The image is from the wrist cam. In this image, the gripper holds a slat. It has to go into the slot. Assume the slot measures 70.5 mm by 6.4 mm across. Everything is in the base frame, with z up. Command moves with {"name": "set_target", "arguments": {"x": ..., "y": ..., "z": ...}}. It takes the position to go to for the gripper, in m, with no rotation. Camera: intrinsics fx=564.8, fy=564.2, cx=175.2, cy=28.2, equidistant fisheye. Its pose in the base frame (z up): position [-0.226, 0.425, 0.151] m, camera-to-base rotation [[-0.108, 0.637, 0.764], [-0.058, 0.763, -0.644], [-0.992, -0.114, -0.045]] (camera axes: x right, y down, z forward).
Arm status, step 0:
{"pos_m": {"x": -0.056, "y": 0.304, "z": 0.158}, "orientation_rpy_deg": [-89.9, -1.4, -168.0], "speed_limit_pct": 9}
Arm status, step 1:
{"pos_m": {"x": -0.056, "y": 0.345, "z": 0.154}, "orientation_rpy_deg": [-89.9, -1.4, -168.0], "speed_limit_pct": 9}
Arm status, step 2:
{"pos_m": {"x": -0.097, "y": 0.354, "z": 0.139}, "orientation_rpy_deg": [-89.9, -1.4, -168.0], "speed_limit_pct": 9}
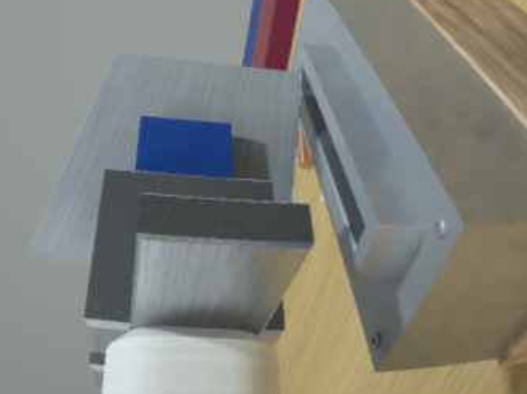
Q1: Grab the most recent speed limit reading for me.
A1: 9%
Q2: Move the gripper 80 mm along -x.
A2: {"name": "set_target", "arguments": {"x": -0.177, "y": 0.354, "z": 0.139}}
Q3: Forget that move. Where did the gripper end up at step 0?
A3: {"x": -0.056, "y": 0.304, "z": 0.158}
